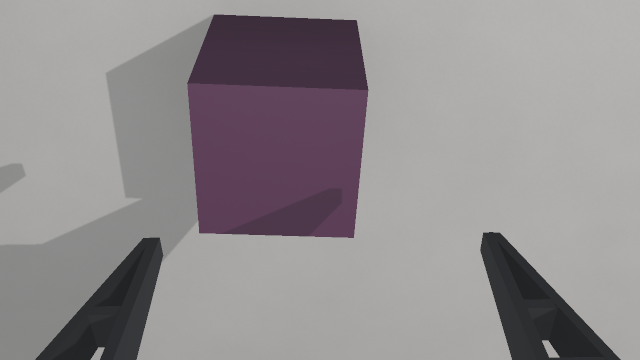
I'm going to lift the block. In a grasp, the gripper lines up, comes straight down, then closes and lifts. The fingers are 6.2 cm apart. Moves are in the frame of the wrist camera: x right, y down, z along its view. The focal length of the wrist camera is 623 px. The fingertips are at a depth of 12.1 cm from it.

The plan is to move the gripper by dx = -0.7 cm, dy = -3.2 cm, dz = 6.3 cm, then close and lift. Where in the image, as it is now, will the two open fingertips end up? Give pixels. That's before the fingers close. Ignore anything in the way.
[191, 113] and [401, 110]

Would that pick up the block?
Yes.

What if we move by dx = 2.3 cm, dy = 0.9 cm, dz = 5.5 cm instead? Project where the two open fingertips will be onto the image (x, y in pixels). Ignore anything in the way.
[292, 258] and [512, 254]

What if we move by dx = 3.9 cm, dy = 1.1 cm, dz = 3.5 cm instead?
[352, 276] and [600, 272]
